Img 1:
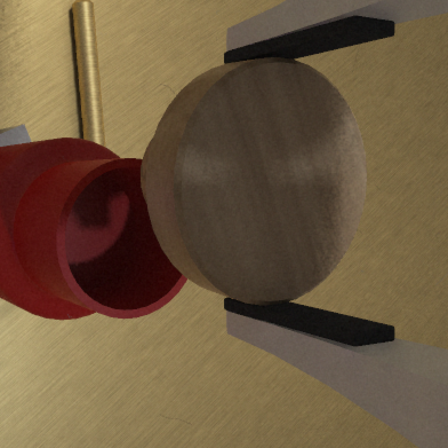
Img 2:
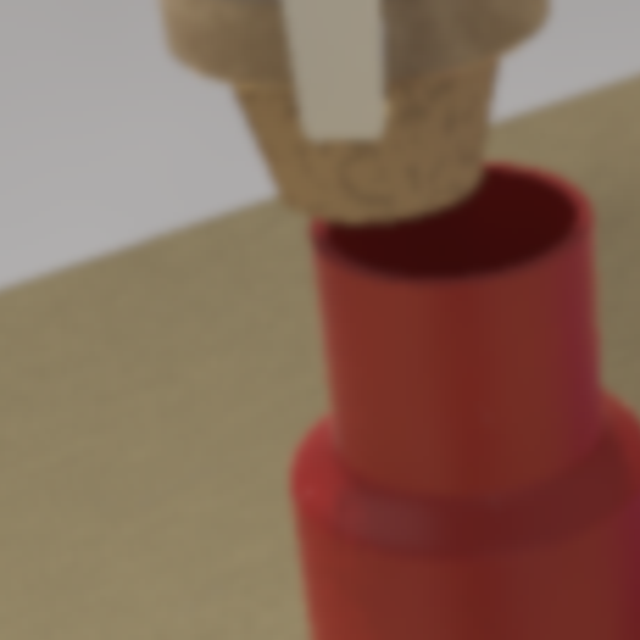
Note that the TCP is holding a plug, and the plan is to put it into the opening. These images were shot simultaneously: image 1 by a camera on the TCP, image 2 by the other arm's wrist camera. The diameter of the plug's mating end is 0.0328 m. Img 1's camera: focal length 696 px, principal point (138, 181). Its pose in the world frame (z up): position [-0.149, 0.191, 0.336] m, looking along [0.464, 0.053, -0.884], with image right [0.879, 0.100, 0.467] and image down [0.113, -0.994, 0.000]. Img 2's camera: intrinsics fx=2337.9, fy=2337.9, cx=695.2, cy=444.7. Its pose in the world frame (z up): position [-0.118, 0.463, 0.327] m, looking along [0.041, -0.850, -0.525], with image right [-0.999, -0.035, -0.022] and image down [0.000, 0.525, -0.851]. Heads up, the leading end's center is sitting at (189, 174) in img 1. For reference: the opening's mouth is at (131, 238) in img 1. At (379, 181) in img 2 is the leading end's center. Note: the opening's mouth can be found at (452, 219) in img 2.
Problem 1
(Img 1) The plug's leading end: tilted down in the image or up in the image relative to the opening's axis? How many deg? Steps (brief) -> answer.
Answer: Leading end at (189, 174)
30 mm back along its center line: (278, 182)
If it were straight, that would be at (275, 173)
The difference has a component of 9.1 px down in the image
At about 5.4 px/mm, that's 9.1 / 5.4 = 1.7 mm
Its rear end leans asin(1.7 / 30) = 3° that way, so its leading end points up in the image
=> Up, 3°
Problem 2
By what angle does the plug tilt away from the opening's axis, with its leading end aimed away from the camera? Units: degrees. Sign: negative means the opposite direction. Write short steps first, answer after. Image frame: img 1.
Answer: If it were straight, the plug would be seen about 32° from end-on
It's seen about 33° from end-on
Its rear end leans 33 - 32 = 1° away from the camera, so its leading end points toward the camera
=> -1
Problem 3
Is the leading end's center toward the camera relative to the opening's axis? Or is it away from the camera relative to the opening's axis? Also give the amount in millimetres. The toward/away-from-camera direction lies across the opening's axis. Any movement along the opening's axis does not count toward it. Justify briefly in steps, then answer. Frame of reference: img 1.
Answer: Img 1: leading end at (189, 174), opening at (131, 238)
Img 2: leading end at (379, 181), opening at (452, 219)
Let g be the gap along the axis, d the offset away from img 1's camera, and s the offset downward in img 1
s ≈ -15.4 mm
In img 1 it looks 10.5 mm out along the axis: 0.46 g + 0.88 d + 0.09 s = 10.5
In img 2 it looks 5.3 mm out along the axis: 0.9 g + 0.05 d + 0.43 s = 5.3
Solving: g = 12.9 mm, d = 6.8 mm
=> Away, 6.8 mm
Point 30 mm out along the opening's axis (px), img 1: (201, 249)
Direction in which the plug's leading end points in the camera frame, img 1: [-0.49, -0.06, 0.87]
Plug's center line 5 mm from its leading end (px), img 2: (375, 143)
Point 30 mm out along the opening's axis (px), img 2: (433, 3)
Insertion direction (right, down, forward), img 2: [0.02, 0.85, 0.52]
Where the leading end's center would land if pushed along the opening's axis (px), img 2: (389, 274)
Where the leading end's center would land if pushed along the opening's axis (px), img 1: (160, 174)
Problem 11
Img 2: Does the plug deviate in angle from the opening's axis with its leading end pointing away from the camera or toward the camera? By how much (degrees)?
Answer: Toward, 3°
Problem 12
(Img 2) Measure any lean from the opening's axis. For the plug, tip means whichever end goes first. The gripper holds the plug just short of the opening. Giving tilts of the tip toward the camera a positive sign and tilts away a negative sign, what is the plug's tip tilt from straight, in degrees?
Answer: +3°
